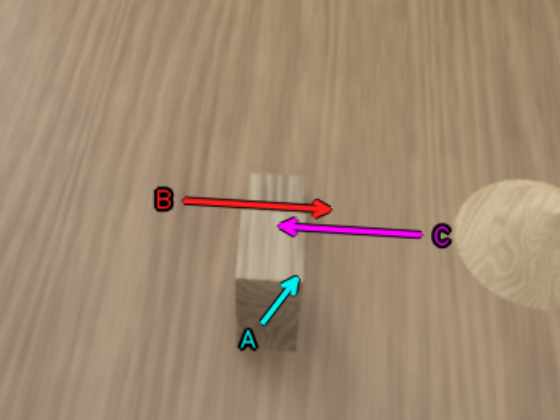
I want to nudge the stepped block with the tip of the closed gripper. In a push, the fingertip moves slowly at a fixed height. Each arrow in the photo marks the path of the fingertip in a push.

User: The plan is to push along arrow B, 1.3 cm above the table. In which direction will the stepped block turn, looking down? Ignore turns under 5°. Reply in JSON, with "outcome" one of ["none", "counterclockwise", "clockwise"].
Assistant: {"outcome": "clockwise"}
